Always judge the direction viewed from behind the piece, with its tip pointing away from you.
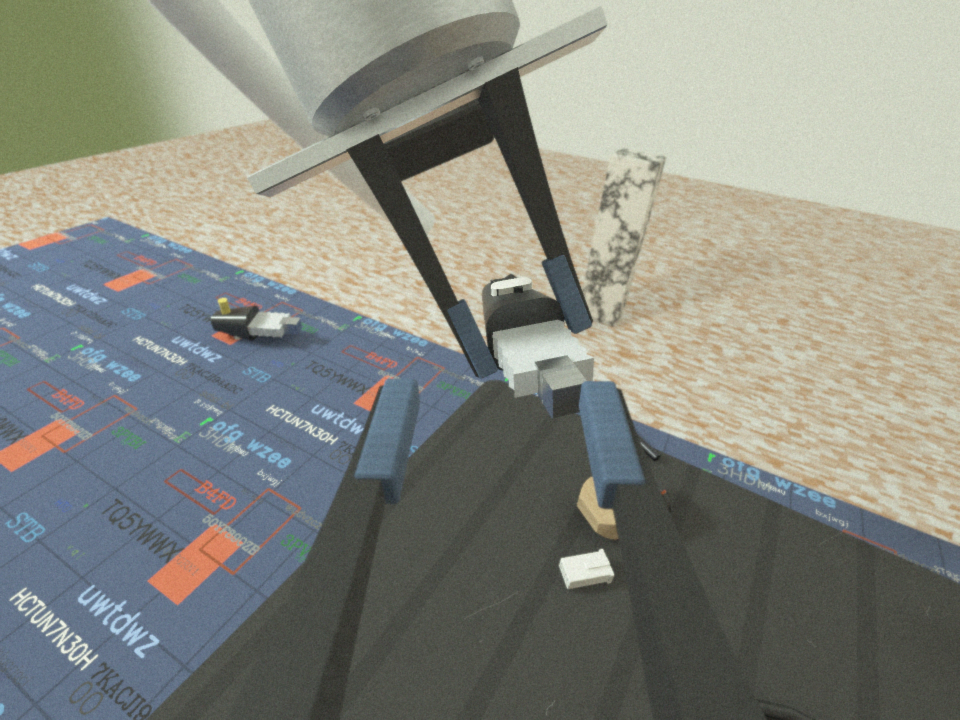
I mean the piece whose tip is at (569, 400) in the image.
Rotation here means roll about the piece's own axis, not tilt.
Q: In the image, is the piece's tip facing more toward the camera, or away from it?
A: toward
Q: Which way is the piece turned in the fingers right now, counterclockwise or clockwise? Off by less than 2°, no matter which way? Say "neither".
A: counterclockwise
